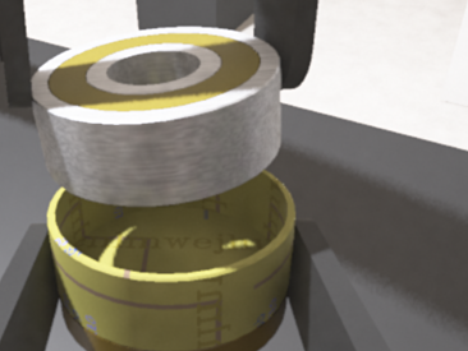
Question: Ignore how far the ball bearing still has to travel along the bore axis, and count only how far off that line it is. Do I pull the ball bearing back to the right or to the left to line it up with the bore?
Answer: right

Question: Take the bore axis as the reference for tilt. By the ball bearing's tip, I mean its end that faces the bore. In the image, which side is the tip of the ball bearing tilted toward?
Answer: Right

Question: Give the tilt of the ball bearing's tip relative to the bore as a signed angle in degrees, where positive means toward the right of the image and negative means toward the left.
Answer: +4°

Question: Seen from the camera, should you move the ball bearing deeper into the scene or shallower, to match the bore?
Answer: Shallower

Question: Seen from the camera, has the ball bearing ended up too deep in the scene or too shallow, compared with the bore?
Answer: Too deep

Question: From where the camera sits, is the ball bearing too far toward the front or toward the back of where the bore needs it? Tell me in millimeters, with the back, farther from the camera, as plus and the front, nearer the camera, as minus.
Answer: +4.9 mm
